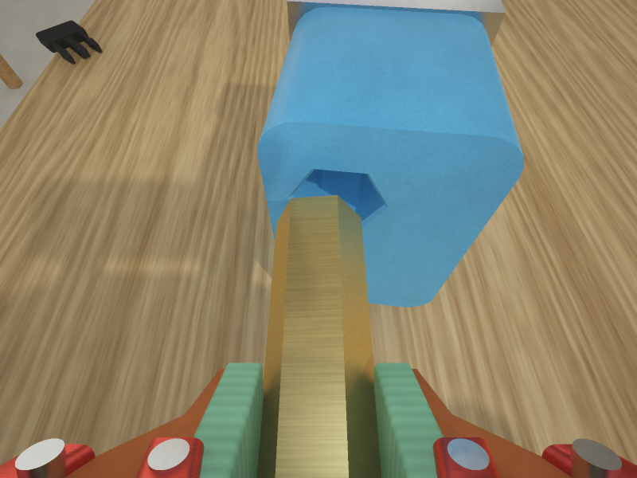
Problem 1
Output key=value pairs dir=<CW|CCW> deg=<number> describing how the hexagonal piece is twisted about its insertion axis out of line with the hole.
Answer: dir=CCW deg=6
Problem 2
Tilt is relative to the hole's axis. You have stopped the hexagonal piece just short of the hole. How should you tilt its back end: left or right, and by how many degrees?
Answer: Left, 7°
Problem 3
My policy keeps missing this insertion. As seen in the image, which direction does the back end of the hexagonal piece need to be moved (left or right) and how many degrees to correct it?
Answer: Left, 7 degrees
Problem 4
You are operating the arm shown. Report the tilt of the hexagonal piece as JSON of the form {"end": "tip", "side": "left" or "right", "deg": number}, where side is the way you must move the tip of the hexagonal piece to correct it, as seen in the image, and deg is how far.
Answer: {"end": "tip", "side": "right", "deg": 7}
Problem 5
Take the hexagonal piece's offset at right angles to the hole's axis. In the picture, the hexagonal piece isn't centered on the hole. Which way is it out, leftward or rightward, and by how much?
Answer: Leftward, 4.3 mm
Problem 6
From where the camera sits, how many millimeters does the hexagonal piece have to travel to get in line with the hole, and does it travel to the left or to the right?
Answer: 4.3 mm, to the right
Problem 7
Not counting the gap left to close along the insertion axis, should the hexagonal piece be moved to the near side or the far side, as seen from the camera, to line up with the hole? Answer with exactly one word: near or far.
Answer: far
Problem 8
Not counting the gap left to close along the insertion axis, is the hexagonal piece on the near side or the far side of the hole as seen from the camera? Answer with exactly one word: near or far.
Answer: near
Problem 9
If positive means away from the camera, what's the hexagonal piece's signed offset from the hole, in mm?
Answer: -1.6 mm
